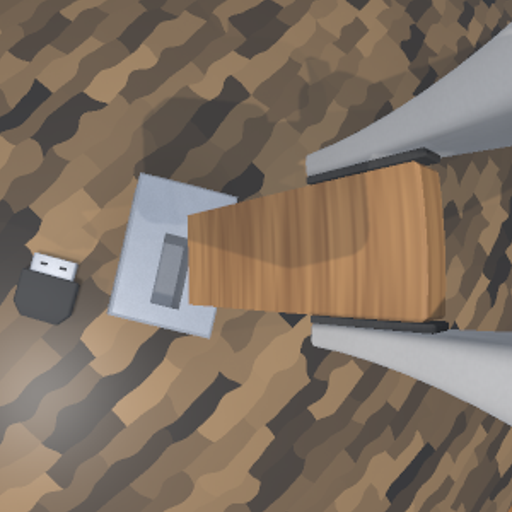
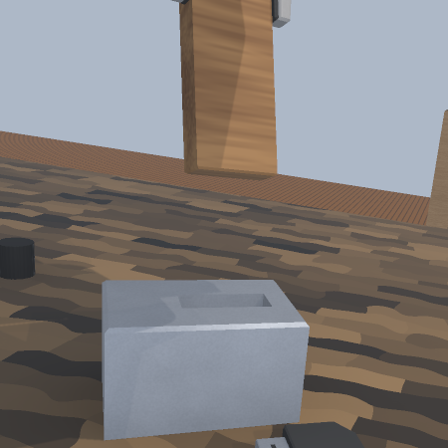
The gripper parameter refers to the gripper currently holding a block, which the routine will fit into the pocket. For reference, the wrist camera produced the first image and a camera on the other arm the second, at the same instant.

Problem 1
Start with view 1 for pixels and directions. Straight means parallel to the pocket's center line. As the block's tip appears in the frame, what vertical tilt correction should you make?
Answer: Tip tilted down

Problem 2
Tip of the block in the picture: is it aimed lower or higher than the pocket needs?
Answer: higher

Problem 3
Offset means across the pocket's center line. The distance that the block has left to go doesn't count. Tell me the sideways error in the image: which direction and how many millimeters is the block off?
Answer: Right, 1.9 mm

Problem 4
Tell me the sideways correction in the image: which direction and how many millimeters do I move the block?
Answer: Left, 1.9 mm

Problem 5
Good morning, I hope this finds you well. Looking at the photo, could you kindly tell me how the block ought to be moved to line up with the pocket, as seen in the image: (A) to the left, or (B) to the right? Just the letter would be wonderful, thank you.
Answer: A

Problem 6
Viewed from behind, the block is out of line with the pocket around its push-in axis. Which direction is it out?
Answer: Counterclockwise

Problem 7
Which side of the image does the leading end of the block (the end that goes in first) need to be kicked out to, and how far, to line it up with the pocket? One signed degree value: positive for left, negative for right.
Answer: -21°

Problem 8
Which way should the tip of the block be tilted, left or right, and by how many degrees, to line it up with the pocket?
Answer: Right, 21 degrees
